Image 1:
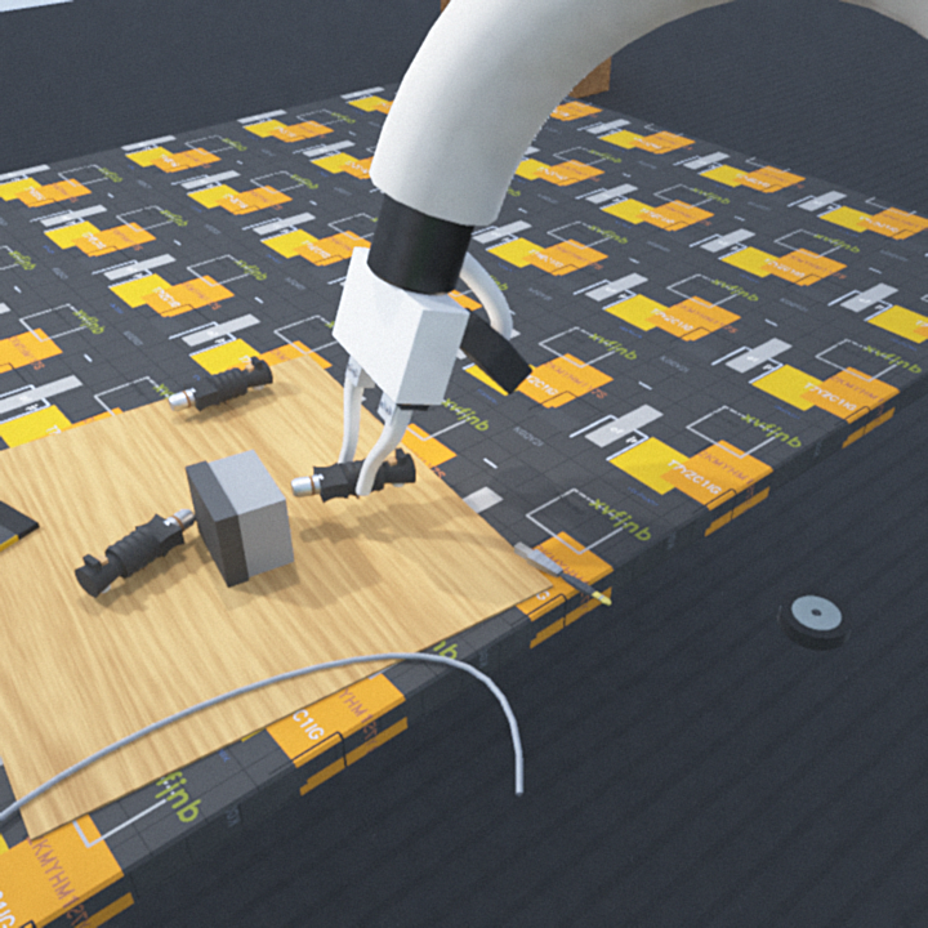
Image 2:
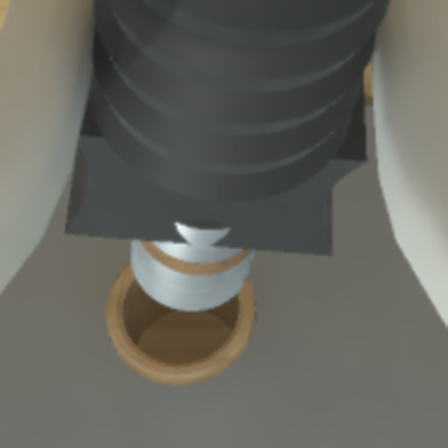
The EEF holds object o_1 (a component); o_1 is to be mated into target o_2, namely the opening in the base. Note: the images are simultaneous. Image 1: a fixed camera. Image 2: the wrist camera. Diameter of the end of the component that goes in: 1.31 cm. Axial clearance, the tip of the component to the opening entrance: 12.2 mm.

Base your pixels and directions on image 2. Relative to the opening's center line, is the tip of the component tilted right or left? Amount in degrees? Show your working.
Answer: Tip at (188, 270)
30 mm back along its center line: (217, 114)
If it were straight, that would be at (172, 128)
The difference has a component of 46.9 px right
At about 10.9 px/mm, that's 46.9 / 10.9 = 4.3 mm
Its rear end leans asin(4.3 / 30) = 8° that way, so its tip points left
Answer: Left, 8°

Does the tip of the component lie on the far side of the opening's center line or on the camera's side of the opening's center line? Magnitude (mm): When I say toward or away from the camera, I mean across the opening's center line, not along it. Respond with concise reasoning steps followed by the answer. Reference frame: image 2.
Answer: Image 2: tip at (188, 270), opening at (180, 305)
Image 1: tip at (292, 489), opening at (274, 494)
Let g be the gap along the axis, d the offset away from image 2's camera, and s the offset to the right in image 2
s ≈ 1.4 mm
In image 2 it looks 3.7 mm out along the axis: 0.41 g + 0.91 d - 0.01 s = 3.7
In image 1 it looks 12.3 mm out along the axis: 0.98 g - 0.16 d + 0.14 s = 12.3
Solving: g = 12.1 mm, d = -1.4 mm
Answer: Camera's side, 1.4 mm

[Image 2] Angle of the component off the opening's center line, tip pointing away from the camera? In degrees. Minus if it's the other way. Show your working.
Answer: Tip at (188, 270)
30 mm back along its center line: (217, 114)
If it were straight, that would be at (172, 128)
The difference has a component of 10.5 px away from the camera
At about 9.19 px/mm, that's 10.5 / 9.19 = 1.1 mm
Its rear end leans asin(1.1 / 30) = 2° that way, so its tip points towards the camera
Answer: -2

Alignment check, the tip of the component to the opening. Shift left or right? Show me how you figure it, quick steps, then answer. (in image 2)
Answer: Tip at (188, 270), opening at (180, 305)
Gap along the axis ≈ 12.2 mm
Pushed straight in, it lands at (193, 314)
Its miss has a component of 11.6 px right
Scale that way ≈ 8.5 px/mm
Offset = 11.6 / 8.5 = 1.4 mm
Answer: Left

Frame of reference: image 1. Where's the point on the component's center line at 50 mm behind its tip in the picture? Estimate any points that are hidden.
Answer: (365, 476)

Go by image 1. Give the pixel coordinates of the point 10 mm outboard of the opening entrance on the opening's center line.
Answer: (288, 490)

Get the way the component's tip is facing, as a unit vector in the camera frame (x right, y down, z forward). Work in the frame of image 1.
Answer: [-0.93, 0.17, -0.33]

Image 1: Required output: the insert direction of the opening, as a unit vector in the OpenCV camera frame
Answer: [-0.88, 0.29, -0.39]

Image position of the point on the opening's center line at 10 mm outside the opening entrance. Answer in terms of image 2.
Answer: (175, 269)

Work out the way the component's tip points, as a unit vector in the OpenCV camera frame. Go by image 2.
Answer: [-0.16, 0.63, 0.76]

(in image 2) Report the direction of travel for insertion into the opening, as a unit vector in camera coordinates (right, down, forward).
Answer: [-0.02, 0.59, 0.81]

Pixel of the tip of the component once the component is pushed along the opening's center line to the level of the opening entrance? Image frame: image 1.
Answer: (275, 494)
